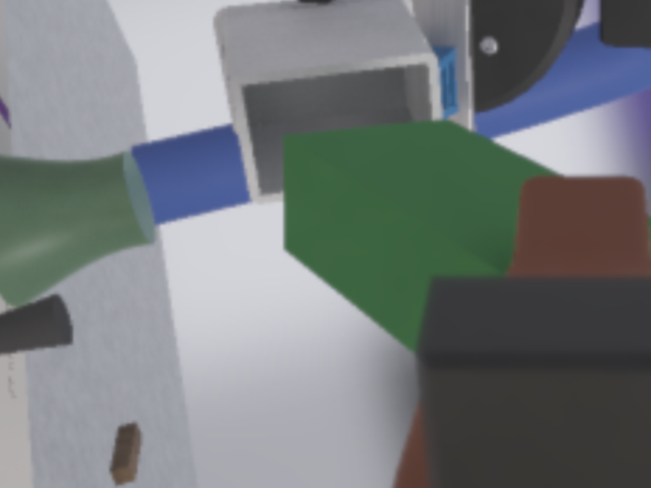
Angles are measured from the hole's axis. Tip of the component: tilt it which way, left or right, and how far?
21.1° to the right
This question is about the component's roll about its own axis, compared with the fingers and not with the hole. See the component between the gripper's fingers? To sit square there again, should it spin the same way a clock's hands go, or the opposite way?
It should spin the opposite way to a clock's hands, by 11.0°.
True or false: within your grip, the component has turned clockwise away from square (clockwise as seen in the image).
True
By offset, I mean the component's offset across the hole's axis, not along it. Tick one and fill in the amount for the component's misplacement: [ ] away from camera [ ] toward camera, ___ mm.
Away from camera, 1.9 mm
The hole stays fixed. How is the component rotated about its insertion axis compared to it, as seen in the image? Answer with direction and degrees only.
clockwise 10.2 degrees
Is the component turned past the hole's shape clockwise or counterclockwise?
clockwise
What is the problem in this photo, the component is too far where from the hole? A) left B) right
B
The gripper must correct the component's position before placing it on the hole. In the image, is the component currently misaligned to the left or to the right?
To the right
